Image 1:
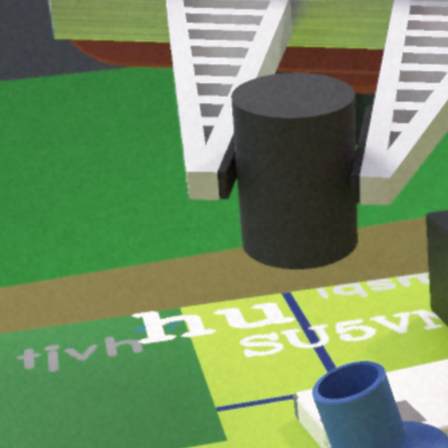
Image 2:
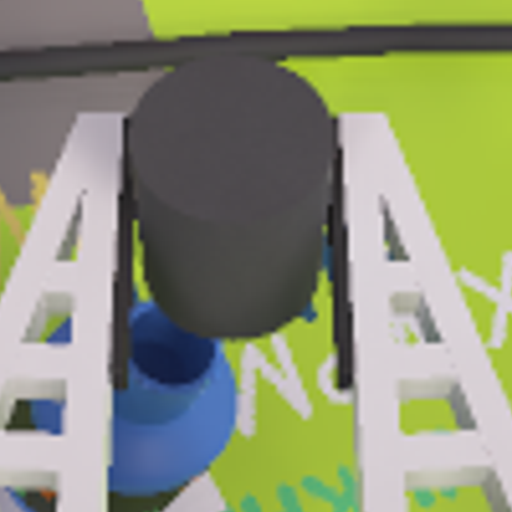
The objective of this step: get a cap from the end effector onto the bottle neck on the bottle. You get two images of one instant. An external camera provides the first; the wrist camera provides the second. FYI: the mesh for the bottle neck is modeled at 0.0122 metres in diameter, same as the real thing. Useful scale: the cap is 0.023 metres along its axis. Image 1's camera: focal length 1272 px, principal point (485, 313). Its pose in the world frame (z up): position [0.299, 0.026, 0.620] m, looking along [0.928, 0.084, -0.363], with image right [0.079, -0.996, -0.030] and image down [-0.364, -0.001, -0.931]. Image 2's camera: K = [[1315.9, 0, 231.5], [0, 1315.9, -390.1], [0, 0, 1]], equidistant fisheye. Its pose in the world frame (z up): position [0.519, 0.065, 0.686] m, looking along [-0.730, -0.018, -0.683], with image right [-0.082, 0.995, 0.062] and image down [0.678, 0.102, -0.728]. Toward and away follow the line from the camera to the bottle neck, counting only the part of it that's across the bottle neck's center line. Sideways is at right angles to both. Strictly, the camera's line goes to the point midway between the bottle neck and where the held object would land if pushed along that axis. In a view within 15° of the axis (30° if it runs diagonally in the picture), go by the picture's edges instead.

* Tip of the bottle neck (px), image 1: (348, 381)
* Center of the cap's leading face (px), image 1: (300, 242)
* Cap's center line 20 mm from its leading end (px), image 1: (294, 116)
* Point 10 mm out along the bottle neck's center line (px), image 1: (329, 326)
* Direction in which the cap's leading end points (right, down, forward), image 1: [-0.03, 0.86, 0.51]
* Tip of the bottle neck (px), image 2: (171, 345)
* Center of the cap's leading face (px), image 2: (231, 265)
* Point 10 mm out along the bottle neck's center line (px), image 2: (193, 313)
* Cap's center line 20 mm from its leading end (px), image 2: (231, 156)
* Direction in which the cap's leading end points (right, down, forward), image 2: [0.00, 0.83, 0.55]
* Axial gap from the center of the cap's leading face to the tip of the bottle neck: 24.4 mm
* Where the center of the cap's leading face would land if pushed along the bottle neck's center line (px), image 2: (170, 350)
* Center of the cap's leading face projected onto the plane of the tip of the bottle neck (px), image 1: (348, 379)

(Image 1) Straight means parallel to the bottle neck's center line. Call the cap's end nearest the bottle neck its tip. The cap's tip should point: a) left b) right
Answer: b

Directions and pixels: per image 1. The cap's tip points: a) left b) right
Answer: a

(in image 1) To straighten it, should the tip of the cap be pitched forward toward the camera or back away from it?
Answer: The tip should be pitched forward toward the camera.

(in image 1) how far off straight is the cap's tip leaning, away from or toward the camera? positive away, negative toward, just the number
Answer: +7°

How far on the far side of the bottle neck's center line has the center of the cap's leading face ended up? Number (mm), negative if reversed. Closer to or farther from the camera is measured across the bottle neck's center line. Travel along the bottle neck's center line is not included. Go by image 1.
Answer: 0.6
